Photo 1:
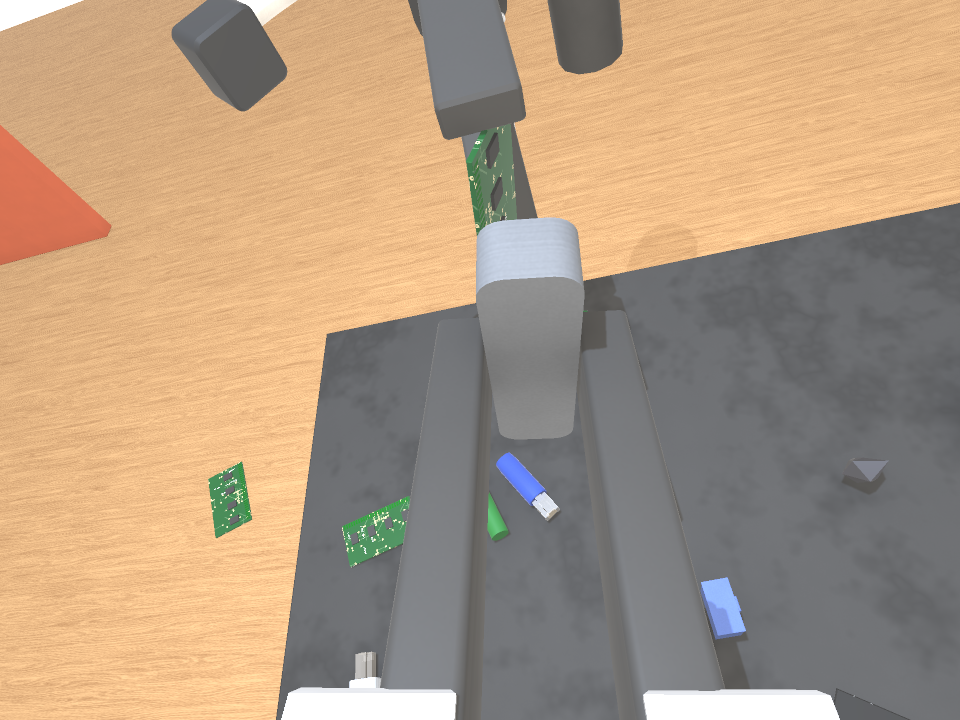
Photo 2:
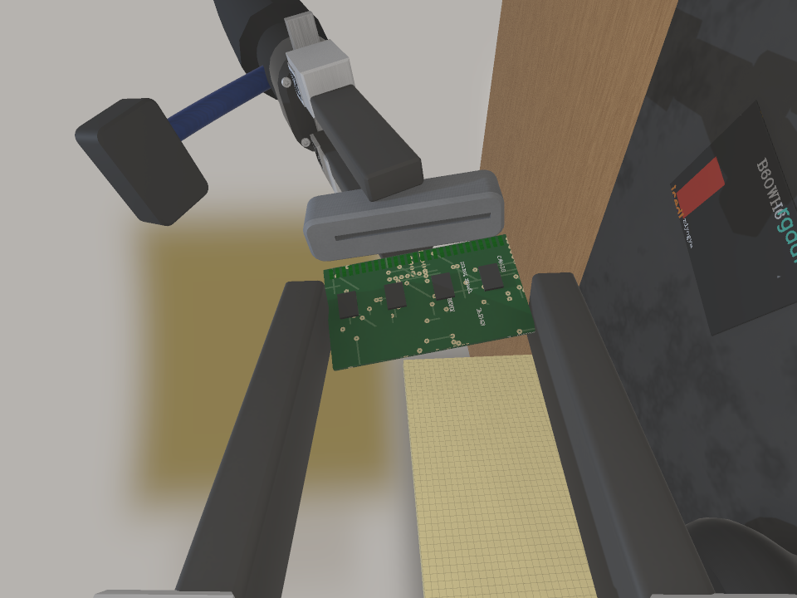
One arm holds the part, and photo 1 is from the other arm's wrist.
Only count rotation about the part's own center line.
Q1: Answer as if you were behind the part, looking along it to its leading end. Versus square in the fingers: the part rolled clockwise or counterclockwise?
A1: Counterclockwise
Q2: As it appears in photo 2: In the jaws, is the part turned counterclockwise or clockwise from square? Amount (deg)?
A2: Counterclockwise, 2.8°
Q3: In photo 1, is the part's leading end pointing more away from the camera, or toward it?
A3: Toward
